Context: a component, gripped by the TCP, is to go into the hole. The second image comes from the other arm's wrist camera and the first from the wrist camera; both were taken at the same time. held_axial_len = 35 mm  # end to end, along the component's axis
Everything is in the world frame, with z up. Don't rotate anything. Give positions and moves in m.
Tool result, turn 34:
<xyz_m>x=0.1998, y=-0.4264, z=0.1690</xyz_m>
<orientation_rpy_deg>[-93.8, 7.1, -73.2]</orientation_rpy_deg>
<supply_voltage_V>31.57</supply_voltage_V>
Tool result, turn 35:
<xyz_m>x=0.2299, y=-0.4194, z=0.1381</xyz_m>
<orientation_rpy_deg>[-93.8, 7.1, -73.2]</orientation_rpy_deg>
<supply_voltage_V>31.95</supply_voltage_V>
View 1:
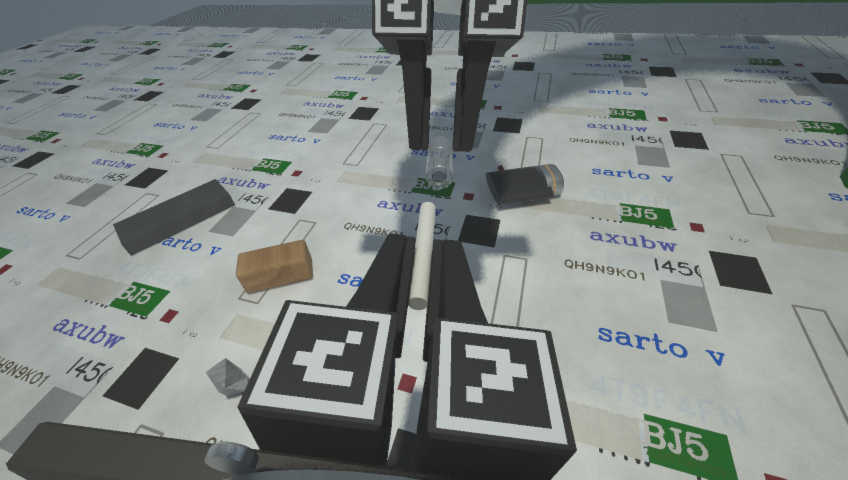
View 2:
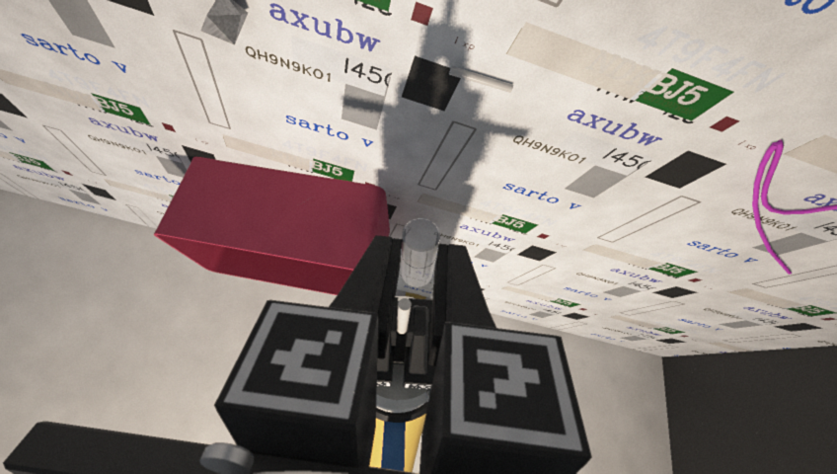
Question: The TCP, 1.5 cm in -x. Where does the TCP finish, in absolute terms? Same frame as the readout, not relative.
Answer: x=0.2149, y=-0.4194, z=0.1381
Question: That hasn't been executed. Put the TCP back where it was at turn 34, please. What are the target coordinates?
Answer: x=0.1998, y=-0.4264, z=0.1690
